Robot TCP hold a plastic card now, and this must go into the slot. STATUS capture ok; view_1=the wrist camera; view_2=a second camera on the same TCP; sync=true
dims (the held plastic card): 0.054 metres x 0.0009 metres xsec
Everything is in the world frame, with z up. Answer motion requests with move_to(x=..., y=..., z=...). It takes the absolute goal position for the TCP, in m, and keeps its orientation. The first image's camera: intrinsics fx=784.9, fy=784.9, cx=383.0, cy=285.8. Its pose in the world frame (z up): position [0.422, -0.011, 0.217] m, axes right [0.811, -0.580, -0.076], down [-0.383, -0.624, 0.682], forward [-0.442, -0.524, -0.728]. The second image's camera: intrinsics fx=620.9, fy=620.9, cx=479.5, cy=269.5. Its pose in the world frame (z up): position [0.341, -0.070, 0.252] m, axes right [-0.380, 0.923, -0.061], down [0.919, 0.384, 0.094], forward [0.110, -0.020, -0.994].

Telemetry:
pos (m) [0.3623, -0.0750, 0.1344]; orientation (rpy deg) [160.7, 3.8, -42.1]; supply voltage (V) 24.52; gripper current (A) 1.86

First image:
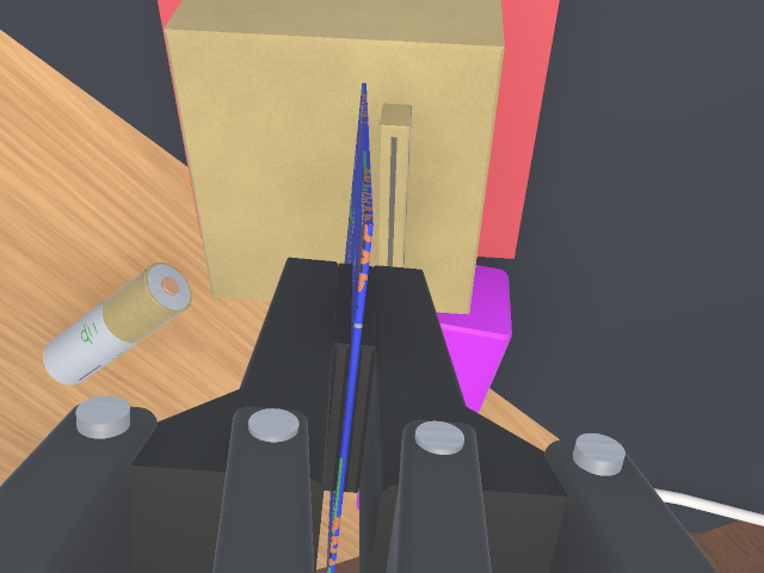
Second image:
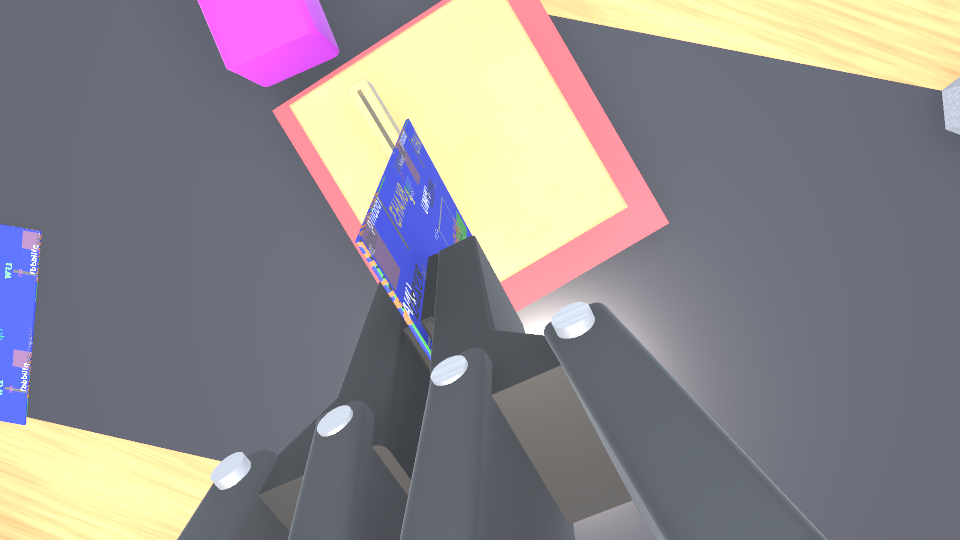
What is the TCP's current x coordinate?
0.3623

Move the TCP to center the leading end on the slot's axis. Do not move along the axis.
move_to(x=0.3578, y=-0.0946, z=0.1344)
